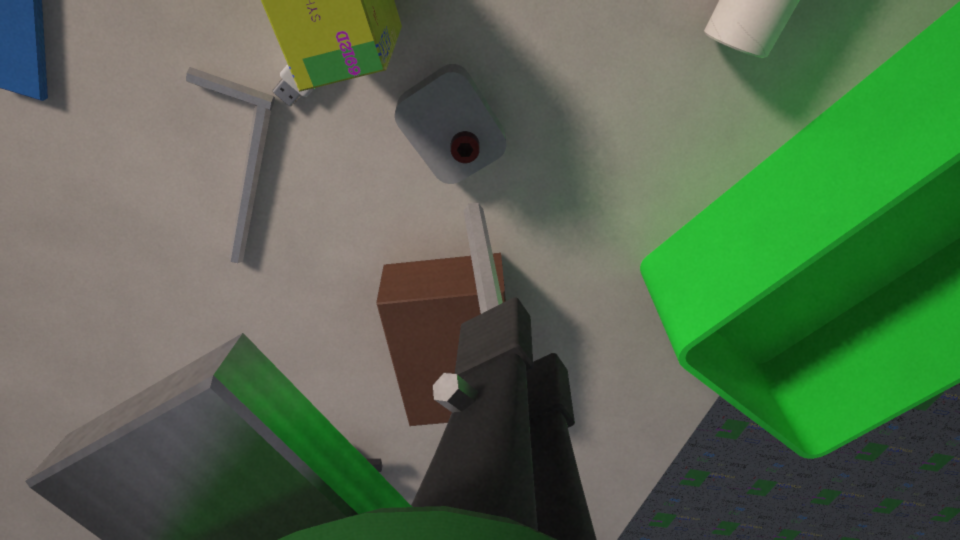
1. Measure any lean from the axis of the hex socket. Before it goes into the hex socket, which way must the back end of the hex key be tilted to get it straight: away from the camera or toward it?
The back end must be tilted 10° toward the camera.

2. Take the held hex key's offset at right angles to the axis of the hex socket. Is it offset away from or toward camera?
Toward

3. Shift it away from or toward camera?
Away

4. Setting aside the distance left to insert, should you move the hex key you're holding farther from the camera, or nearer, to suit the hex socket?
Farther

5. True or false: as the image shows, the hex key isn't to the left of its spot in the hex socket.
True

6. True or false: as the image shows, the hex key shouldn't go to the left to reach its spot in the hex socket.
False

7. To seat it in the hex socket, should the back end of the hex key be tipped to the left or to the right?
left

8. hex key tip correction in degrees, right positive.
6
